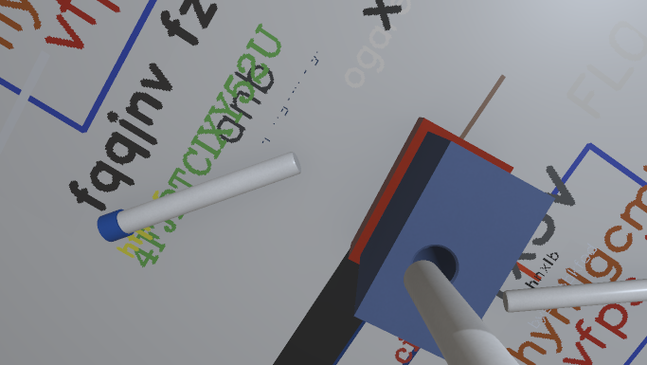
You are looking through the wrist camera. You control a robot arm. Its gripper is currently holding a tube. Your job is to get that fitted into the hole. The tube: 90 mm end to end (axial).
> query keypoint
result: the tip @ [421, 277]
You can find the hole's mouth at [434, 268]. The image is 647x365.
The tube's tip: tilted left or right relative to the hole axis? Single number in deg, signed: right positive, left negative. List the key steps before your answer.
Tip at [421, 277]
30 mm back along its center line: [454, 324]
If it were straight, that would be at [434, 327]
The difference has a component of 19.0 px right
At about 4.69 px/mm, that's 19.0 / 4.69 = 4.1 mm
Its rear end leans asin(4.1 / 30) = 8° that way, so its tip points left
Final answer: -8

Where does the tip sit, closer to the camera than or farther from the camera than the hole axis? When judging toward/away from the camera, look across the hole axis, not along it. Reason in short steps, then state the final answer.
Tip at [421, 277], hole at [434, 268]
Gap along the axis ≈ 8.7 mm
Pushed straight in, it lands at [418, 266]
Its miss has a component of 6.2 px closer to the camera
Scale that way ≈ 3.21 px/mm
Offset = 6.2 / 3.21 = 1.9 mm
Final answer: Closer

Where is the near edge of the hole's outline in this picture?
[428, 247]

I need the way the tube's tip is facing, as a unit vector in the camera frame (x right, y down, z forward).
[-0.18, -0.19, 0.97]

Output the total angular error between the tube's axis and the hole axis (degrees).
8
